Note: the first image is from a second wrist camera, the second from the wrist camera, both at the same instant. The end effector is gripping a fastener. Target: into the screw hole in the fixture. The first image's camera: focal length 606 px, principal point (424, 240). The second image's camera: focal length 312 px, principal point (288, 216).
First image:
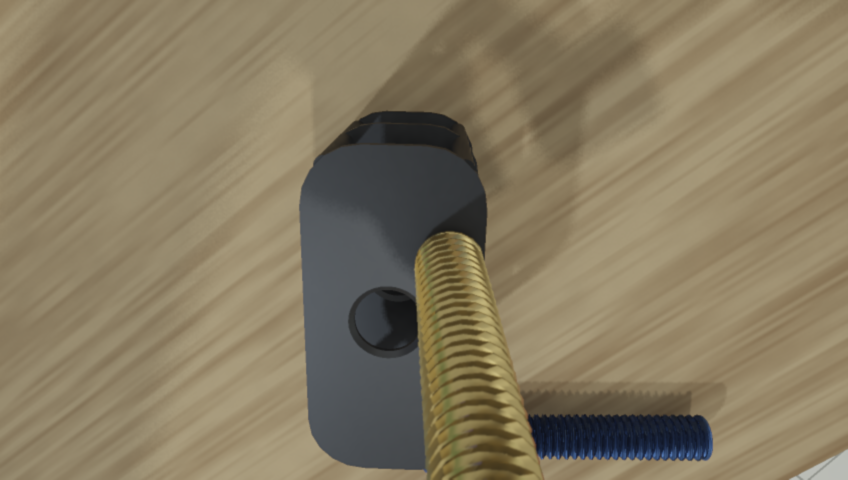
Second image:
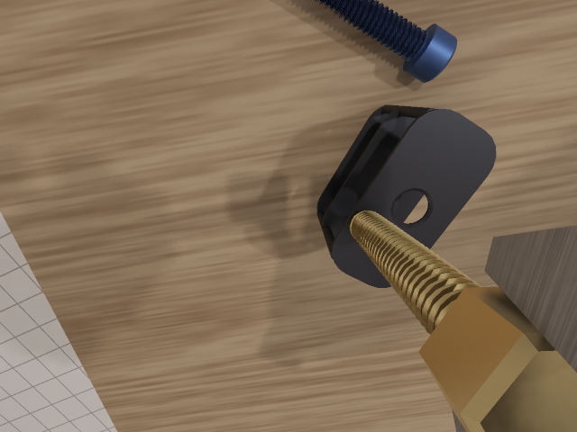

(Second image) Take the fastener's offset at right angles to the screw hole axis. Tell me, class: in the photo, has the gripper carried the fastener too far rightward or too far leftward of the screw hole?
It has carried it too far leftward.

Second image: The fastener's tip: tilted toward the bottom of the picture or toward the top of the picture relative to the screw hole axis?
down

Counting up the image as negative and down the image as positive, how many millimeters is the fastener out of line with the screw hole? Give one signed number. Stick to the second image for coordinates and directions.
+8.0 mm

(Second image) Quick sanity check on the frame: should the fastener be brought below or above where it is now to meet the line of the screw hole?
Above

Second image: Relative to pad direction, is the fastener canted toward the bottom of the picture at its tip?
yes
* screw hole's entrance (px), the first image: (387, 323)
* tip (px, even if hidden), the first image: (448, 260)
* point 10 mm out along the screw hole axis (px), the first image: (384, 342)
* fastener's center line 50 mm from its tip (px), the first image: (472, 409)
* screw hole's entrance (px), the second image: (412, 208)
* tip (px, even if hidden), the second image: (366, 226)
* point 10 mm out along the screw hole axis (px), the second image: (421, 216)
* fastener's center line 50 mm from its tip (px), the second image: (411, 268)
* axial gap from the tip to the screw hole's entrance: 1.1 mm
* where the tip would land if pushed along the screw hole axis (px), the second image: (365, 225)
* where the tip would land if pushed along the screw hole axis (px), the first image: (448, 259)

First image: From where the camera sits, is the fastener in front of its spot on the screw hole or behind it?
in front

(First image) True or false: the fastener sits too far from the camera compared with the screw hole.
False
